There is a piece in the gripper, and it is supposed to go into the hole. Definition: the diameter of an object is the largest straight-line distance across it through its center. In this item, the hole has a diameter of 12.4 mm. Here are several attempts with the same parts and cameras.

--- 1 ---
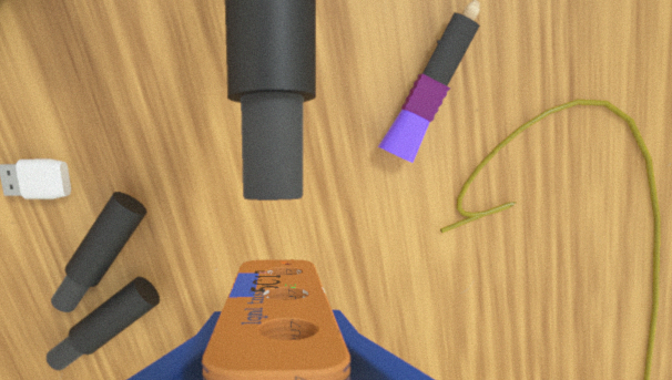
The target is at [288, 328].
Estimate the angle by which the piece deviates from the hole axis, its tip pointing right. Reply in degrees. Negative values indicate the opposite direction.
0
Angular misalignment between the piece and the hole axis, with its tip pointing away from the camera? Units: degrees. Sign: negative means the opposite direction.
0

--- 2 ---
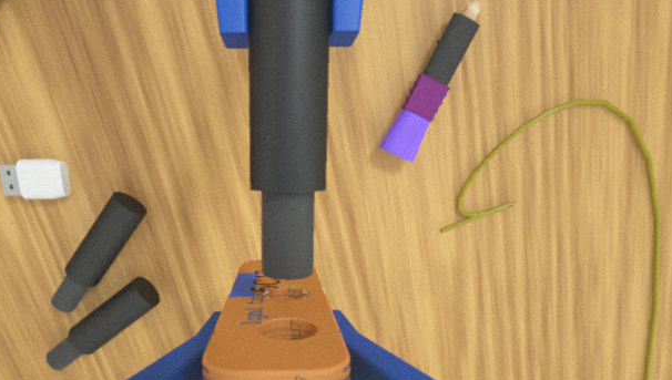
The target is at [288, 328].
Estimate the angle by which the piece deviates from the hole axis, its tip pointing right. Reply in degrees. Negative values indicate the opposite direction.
-1
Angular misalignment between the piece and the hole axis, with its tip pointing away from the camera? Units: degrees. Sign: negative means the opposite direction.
2

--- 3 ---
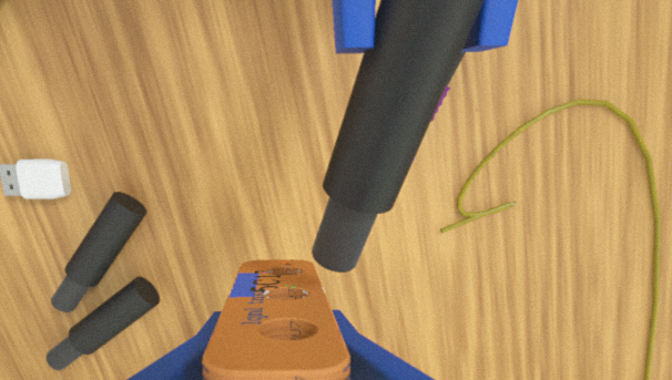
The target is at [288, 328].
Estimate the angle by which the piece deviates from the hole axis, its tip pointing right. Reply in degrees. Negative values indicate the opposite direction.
-15
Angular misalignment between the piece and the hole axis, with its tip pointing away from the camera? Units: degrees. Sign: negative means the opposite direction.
26

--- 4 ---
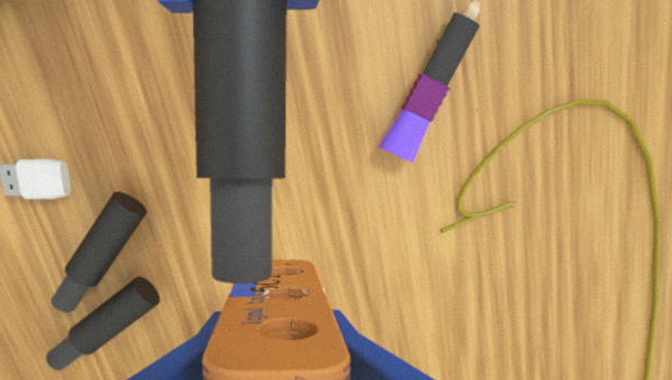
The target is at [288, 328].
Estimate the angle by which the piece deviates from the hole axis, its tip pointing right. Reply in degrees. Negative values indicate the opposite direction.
-1
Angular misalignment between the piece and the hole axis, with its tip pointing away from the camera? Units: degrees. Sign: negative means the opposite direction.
0
